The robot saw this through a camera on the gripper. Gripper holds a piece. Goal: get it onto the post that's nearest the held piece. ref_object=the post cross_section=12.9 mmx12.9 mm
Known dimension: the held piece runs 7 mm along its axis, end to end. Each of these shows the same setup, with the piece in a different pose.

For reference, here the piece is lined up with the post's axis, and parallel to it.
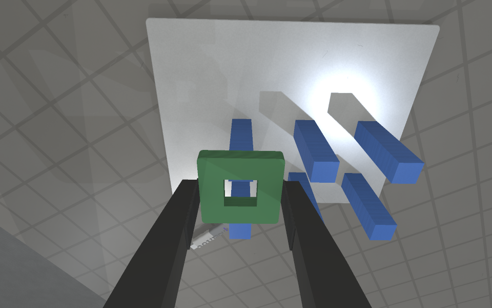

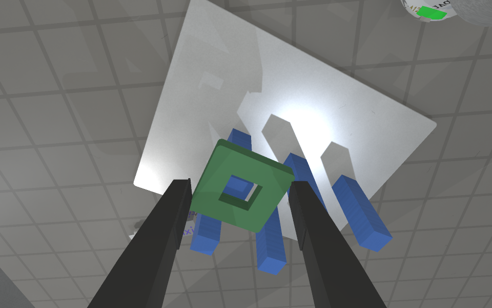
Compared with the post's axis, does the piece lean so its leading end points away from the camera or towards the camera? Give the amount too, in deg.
Away, 2°
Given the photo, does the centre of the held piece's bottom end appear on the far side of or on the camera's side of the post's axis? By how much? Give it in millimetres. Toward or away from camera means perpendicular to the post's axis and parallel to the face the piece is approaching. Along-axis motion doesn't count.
Camera's side, 4.3 mm
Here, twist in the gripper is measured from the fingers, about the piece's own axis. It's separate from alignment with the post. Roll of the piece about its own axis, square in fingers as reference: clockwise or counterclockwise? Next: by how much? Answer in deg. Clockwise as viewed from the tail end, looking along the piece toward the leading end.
Clockwise, 24°
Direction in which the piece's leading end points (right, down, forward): [-0.02, -0.47, 0.88]

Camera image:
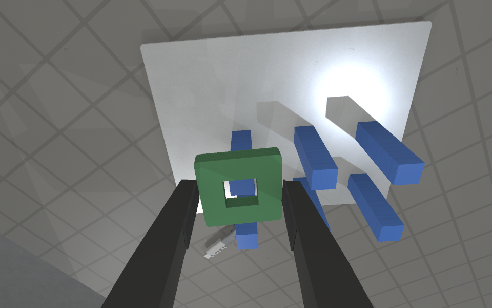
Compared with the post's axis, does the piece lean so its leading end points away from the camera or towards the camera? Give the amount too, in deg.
0°
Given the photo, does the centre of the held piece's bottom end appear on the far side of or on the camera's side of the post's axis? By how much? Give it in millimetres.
Camera's side, 8.1 mm
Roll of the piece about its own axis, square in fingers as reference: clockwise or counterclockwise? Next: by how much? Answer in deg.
Counterclockwise, 5°
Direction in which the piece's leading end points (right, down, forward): [-0.07, -0.50, 0.86]
